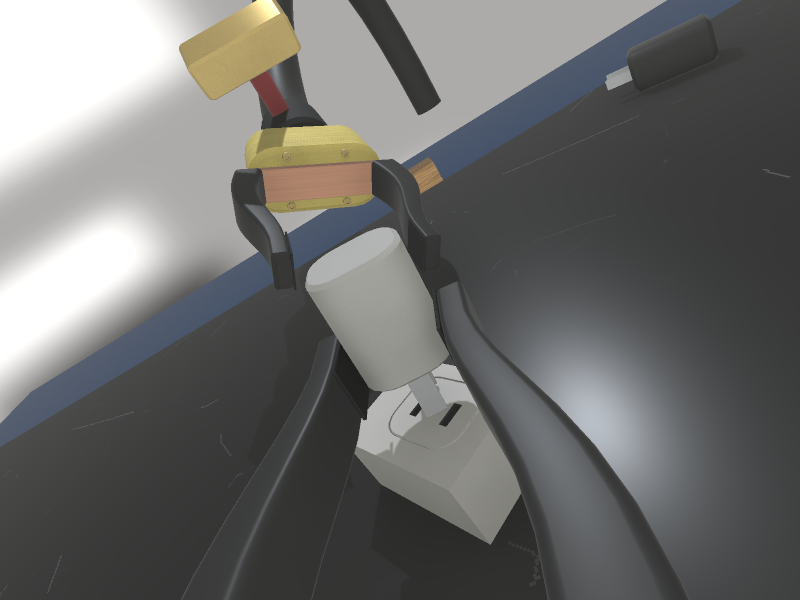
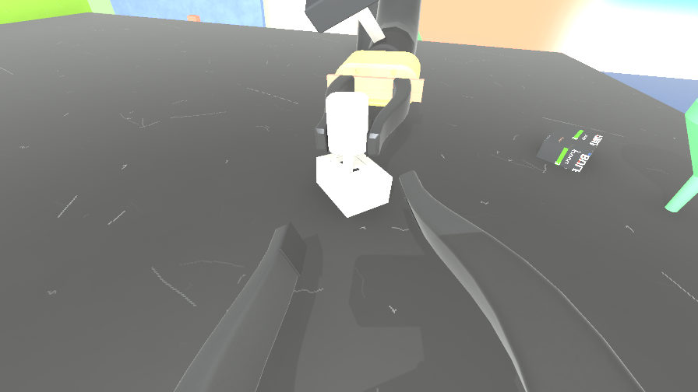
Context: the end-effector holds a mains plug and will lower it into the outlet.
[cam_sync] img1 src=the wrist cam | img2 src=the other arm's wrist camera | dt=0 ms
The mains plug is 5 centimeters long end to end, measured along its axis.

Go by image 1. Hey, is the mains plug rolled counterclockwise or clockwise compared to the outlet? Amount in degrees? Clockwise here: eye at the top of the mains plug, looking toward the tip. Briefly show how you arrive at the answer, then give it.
Across its tip, its midline runs from (422, 404) to (442, 394)
Matched to the outlet, that would run from (425, 406) to (439, 391)
So it's rolled about 34° clockwise
Answer: 34° clockwise

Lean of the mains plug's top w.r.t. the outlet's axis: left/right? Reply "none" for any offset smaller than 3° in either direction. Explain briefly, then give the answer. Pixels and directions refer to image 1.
Tip at (432, 399)
30 mm back along its center line: (385, 317)
If it were straight, that would be at (378, 322)
The difference has a component of 8.4 px right
At about 3.8 px/mm, that's 8.4 / 3.8 = 2.2 mm
Its top leans asin(2.2 / 30) = 4° that way, so its tip points left
Answer: right

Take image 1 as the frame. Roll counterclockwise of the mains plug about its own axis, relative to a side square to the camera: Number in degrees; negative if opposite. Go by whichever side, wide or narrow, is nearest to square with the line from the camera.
-5

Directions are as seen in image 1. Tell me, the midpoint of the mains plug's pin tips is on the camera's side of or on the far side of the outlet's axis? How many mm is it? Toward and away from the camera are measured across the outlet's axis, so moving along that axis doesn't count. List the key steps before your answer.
Image 1: tip at (432, 399), outlet at (434, 409)
Image 2: tip at (348, 166), outlet at (349, 165)
Let g be the gap along the axis, d the offset away from image 1's camera, and s the offset to the right in image 1
s ≈ 1.2 mm
In image 1 it looks 2.8 mm out along the axis: 0.79 g + 0.61 d = 2.8
In image 2 it looks -0.8 mm out along the axis: 0.84 g - 0.53 d - 0.07 s = -0.8
Solving: g = 1.1 mm, d = 3.1 mm
Answer: 3.1 mm to the far side

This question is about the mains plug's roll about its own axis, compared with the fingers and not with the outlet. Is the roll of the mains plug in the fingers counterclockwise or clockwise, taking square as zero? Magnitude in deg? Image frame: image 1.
10° counterclockwise
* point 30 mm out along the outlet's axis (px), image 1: (380, 332)
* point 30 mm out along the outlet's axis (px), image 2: (352, 127)
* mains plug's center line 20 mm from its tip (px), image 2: (348, 141)
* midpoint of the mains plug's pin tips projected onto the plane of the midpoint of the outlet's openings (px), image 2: (348, 168)
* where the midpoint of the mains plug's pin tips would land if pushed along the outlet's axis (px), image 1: (434, 401)
